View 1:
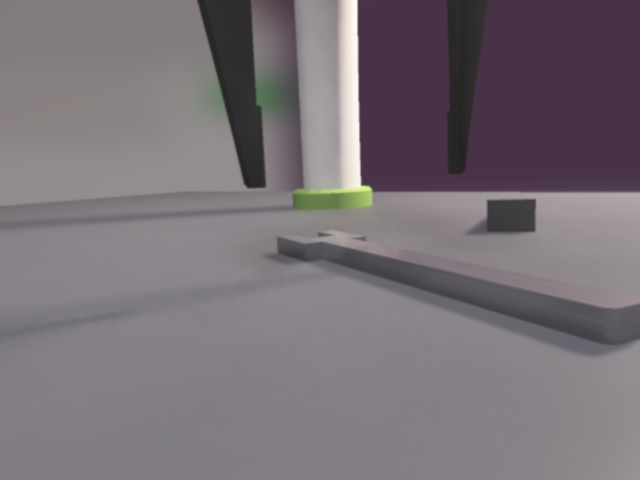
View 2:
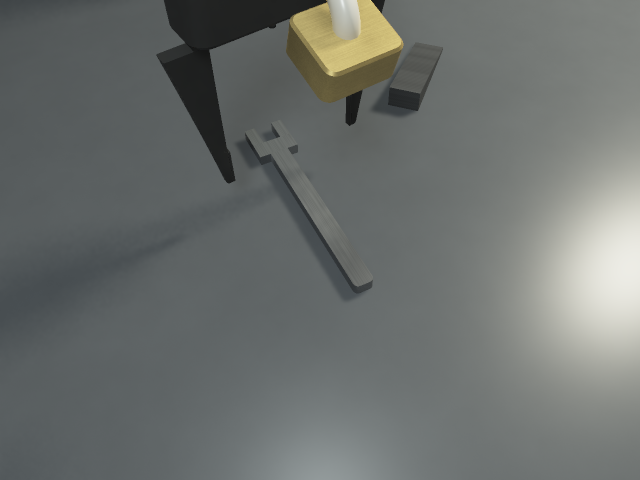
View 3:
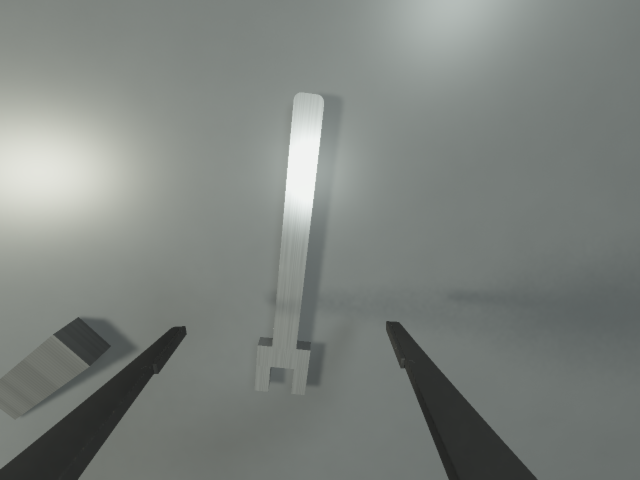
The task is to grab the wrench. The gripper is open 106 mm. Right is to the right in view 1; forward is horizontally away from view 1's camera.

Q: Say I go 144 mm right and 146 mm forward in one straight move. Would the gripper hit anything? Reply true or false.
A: false
